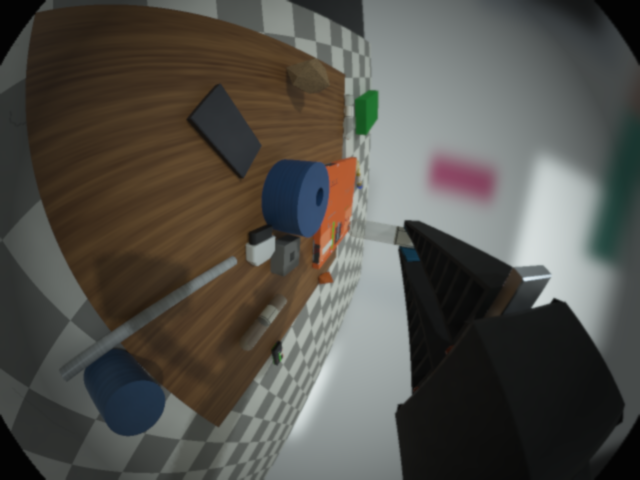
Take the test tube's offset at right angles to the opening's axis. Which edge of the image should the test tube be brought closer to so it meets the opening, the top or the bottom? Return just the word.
top
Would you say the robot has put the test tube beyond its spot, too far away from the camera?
No
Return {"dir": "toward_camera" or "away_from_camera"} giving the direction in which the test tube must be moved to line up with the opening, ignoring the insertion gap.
{"dir": "away_from_camera"}
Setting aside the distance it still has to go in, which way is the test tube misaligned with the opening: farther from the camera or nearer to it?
Nearer
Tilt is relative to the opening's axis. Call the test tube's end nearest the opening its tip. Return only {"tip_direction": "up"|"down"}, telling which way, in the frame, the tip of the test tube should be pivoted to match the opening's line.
{"tip_direction": "up"}
